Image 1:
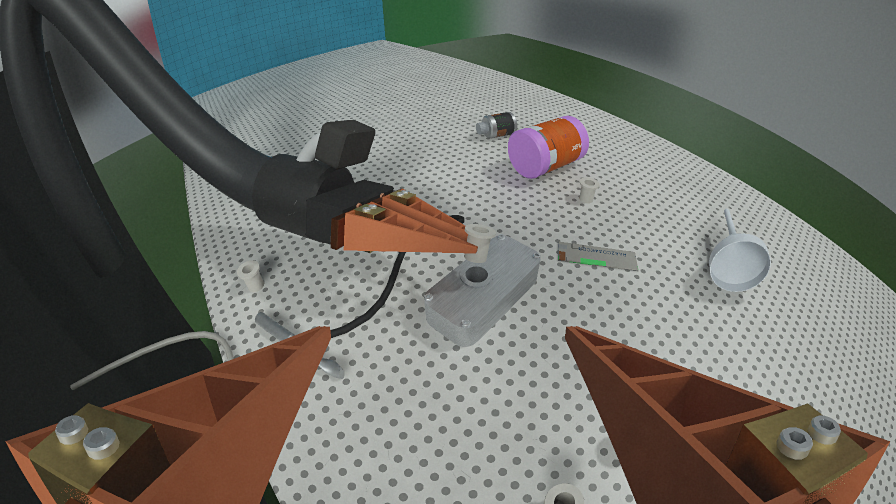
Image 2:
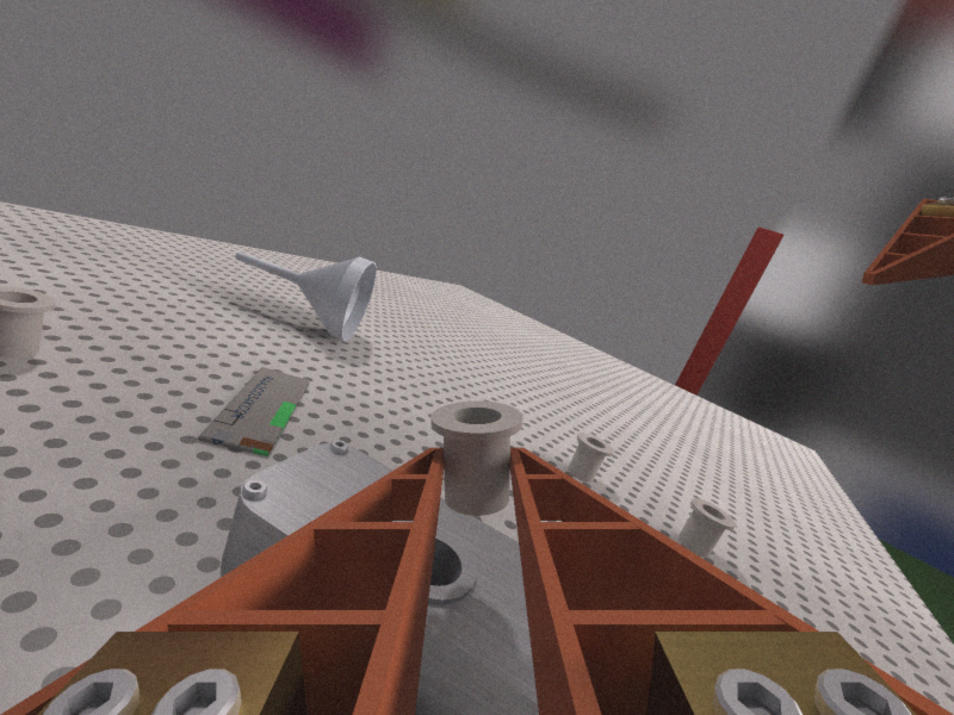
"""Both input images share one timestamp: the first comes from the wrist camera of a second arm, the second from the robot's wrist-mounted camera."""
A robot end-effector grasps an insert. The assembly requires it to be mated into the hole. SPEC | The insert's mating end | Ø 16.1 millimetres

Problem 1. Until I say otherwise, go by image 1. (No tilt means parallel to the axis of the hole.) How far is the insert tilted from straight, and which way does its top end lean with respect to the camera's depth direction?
19 degrees, top end away from the camera

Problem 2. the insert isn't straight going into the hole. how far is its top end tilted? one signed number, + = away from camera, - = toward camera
+19°

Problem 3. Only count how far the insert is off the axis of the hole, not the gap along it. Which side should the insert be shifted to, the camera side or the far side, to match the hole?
The far side, 4.5 mm.

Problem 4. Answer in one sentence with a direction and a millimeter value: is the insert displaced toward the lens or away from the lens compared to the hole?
It is displaced 4.5 mm toward the lens.

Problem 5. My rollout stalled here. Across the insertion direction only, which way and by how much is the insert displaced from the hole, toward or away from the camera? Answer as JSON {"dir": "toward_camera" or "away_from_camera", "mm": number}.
{"dir": "toward_camera", "mm": 4.5}

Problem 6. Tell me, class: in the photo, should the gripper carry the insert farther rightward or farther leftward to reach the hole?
It should carry it farther rightward.

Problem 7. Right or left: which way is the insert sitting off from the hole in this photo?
left

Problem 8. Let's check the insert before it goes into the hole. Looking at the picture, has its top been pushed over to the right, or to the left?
Right

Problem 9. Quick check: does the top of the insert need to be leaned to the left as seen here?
Yes.

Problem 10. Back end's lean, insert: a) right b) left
a
